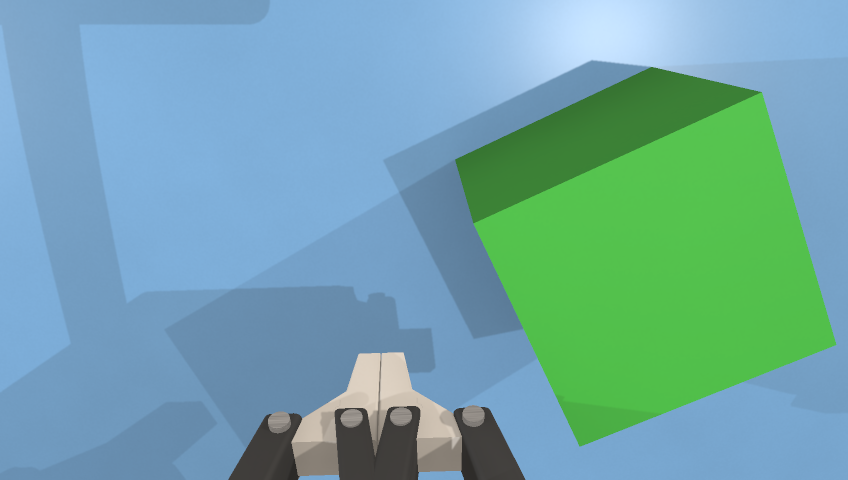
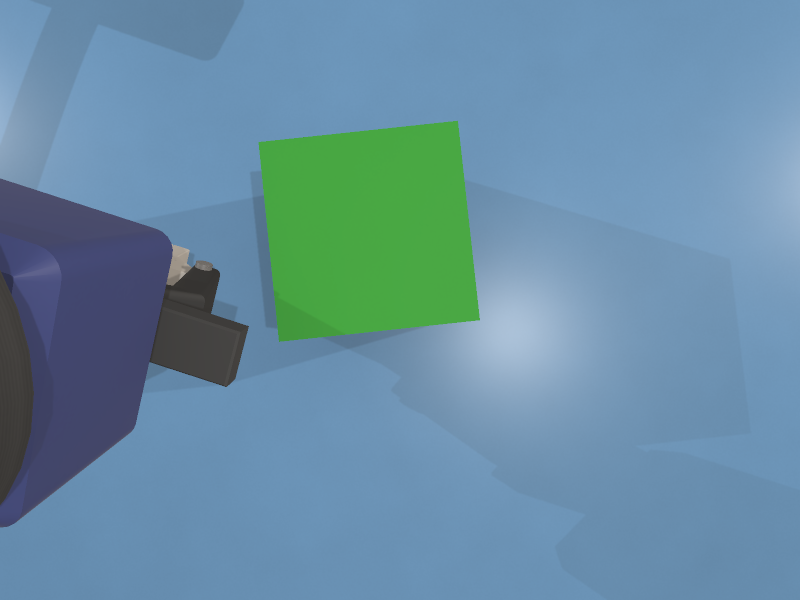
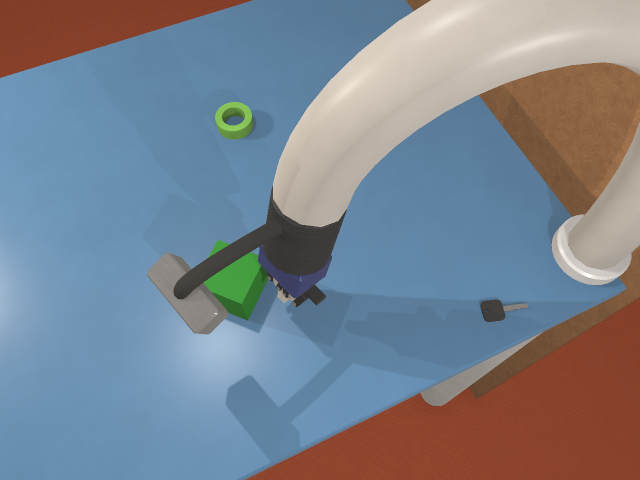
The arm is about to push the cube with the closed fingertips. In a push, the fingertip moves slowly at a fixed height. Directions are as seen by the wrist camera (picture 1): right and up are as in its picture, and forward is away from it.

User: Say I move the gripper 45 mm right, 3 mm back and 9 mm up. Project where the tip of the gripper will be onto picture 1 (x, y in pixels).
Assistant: (570, 332)

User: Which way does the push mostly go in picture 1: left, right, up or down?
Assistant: right

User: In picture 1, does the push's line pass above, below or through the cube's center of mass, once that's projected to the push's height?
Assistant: Below it

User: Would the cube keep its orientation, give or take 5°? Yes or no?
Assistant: No

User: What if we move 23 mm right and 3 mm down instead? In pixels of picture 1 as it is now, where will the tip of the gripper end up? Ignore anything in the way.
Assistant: (476, 380)
